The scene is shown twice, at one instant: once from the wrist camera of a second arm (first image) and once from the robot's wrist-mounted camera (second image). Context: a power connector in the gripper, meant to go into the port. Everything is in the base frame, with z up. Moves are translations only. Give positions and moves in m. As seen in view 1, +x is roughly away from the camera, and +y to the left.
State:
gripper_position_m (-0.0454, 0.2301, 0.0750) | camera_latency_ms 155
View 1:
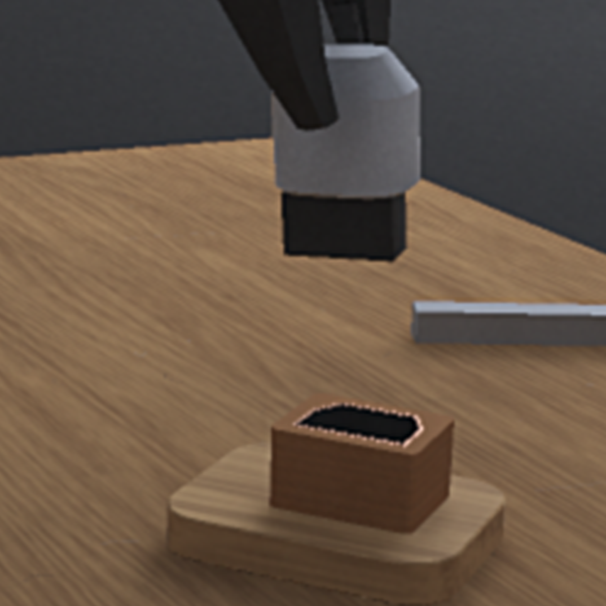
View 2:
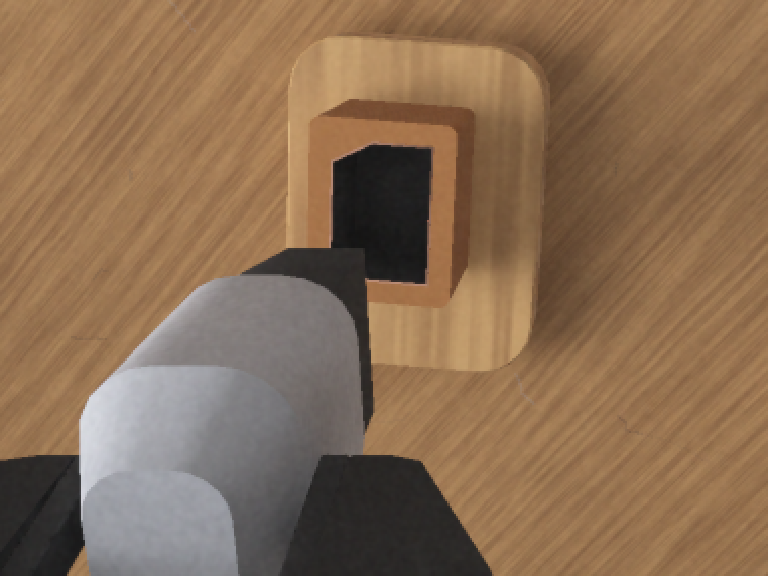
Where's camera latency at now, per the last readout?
155 ms
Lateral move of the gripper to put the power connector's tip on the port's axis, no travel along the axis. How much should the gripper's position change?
(-0.0002, -0.0036, 0.0000)
